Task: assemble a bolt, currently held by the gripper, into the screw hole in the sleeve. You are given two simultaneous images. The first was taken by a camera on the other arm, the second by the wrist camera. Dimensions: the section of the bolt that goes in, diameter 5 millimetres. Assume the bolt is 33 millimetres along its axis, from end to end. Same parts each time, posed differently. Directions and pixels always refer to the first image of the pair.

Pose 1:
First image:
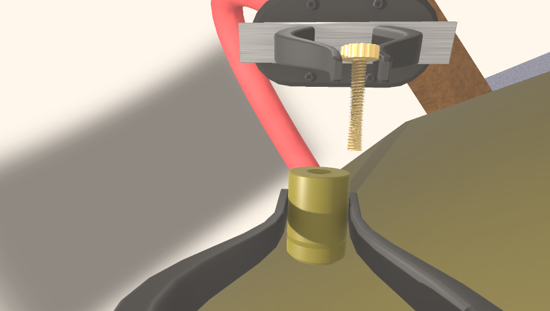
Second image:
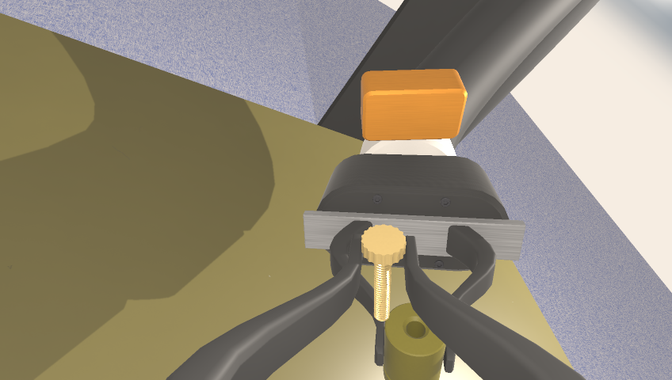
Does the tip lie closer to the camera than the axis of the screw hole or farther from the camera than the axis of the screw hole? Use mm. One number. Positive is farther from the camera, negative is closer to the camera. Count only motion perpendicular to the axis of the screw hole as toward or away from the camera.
2.3

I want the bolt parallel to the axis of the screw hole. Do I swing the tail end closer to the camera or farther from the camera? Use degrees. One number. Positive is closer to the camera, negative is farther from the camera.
0

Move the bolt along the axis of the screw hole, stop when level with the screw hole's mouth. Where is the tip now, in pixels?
(353, 172)

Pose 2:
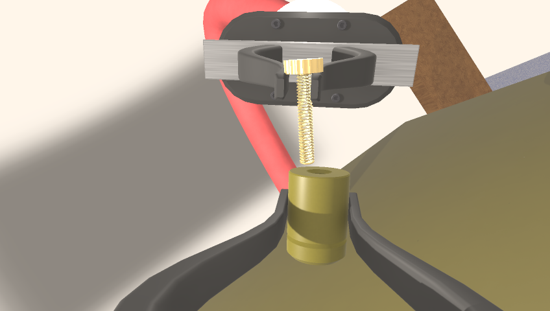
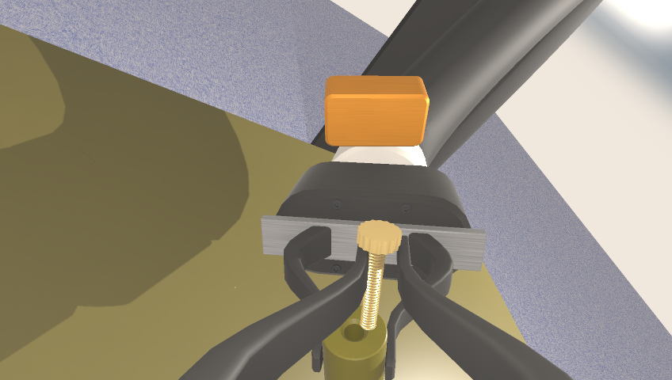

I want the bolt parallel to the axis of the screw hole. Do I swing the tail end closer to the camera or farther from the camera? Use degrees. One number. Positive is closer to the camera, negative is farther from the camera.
-10

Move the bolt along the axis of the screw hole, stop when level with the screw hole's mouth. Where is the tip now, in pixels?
(306, 170)

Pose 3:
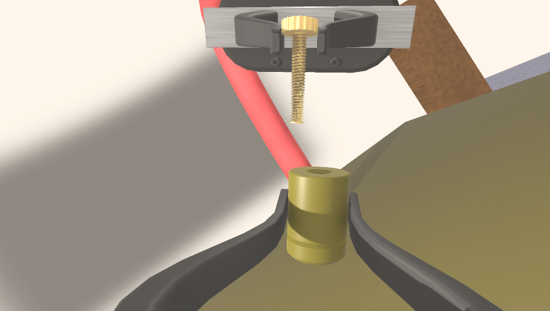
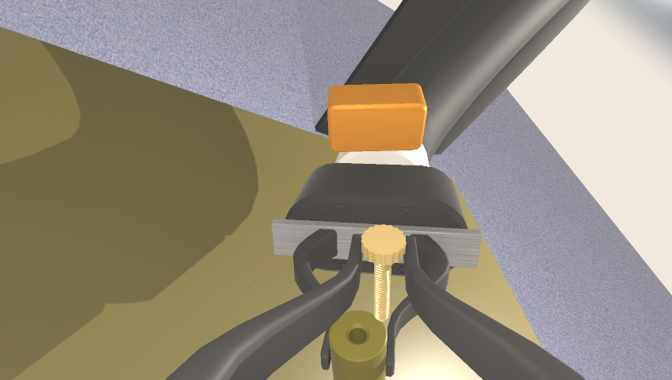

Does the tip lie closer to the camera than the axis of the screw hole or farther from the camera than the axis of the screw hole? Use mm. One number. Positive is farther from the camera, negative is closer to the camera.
3.3

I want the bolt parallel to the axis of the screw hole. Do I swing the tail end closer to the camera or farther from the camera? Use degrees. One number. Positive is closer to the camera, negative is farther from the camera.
0

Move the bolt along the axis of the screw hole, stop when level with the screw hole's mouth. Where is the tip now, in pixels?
(295, 168)

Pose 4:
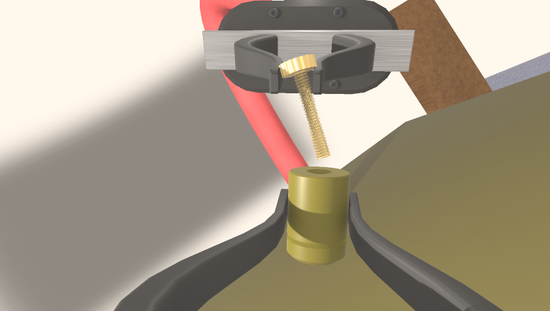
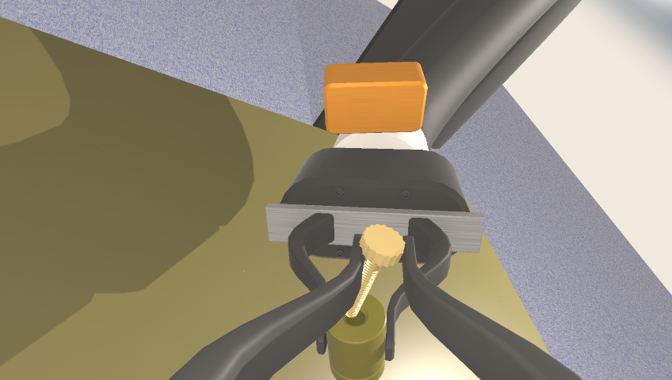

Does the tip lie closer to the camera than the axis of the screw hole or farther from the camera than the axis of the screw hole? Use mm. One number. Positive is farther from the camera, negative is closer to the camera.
2.1

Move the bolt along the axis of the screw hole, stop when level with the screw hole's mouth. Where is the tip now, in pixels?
(323, 170)

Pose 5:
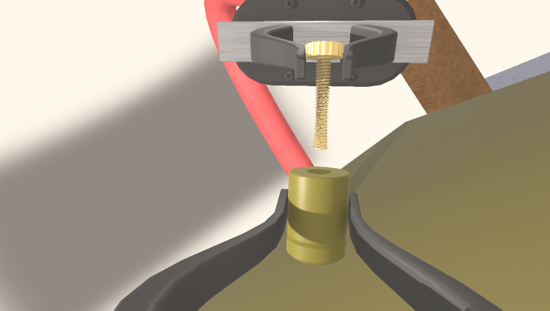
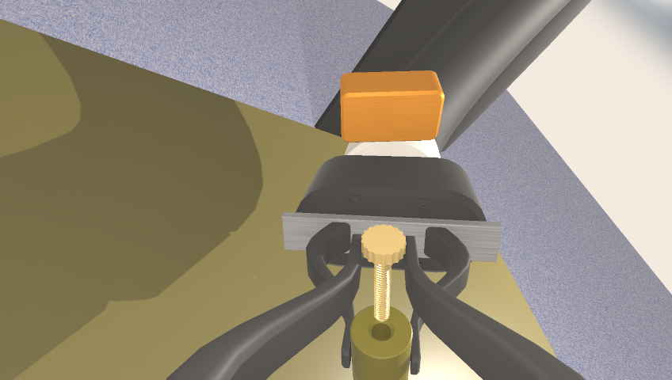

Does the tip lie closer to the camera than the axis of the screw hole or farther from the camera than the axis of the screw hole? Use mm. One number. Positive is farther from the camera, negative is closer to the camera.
0.0

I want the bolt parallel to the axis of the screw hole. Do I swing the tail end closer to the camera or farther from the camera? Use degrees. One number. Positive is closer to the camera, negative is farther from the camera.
0

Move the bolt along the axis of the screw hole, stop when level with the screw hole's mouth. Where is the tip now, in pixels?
(319, 171)
